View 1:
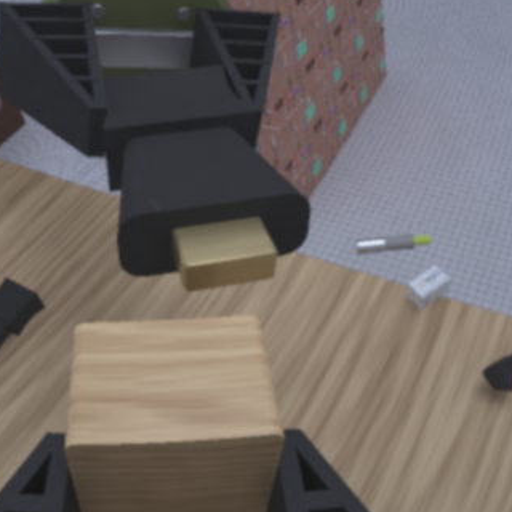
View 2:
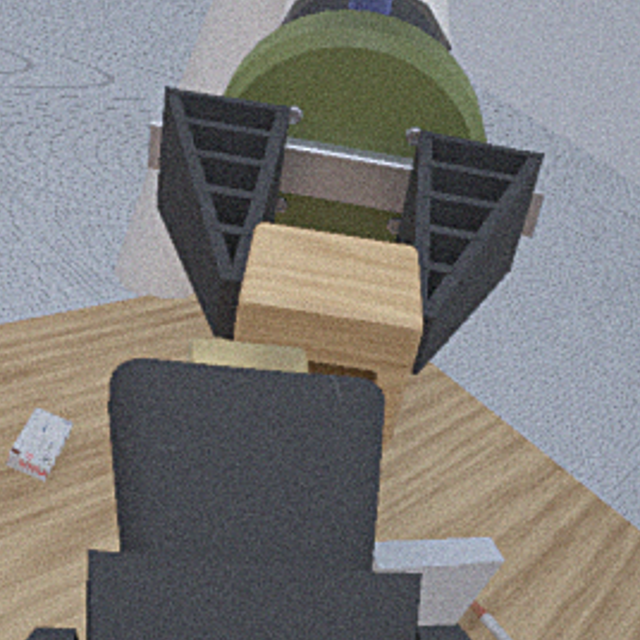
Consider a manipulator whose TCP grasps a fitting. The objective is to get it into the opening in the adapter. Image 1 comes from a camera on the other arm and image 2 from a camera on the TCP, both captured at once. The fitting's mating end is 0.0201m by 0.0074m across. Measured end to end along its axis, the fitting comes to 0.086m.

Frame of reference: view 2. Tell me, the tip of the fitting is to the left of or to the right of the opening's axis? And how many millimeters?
left, 14 mm
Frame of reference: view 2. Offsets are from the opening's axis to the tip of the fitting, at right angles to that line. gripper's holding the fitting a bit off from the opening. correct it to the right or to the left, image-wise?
to the right
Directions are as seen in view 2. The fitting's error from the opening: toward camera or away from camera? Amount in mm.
Toward camera, 14 mm.
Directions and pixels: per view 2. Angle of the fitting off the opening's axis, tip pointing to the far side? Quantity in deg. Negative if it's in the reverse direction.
-1
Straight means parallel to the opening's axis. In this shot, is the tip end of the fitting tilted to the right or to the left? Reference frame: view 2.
It's tilted to the left.
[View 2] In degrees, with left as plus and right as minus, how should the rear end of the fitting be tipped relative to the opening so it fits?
+7°
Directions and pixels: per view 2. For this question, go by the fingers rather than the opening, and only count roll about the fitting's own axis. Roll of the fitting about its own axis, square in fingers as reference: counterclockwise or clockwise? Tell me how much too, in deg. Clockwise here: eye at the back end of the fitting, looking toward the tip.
clockwise, 8°
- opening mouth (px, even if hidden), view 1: [165, 371]
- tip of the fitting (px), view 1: [231, 272]
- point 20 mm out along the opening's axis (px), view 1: [161, 302]
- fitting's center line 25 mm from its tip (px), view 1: [204, 205]
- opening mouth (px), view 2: [321, 379]
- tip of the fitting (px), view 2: [245, 358]
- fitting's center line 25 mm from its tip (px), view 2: [246, 465]
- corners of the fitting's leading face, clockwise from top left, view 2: [191, 337], [304, 348], [297, 379], [187, 369]
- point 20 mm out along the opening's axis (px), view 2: [314, 451]
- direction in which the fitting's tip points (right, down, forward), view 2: [0.03, -0.53, 0.85]
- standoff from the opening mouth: 14 mm
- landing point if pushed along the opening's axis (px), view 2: [255, 311]
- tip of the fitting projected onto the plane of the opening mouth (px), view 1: [241, 322]
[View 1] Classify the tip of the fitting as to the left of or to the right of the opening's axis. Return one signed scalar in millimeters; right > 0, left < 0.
16
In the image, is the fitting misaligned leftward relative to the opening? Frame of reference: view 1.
No
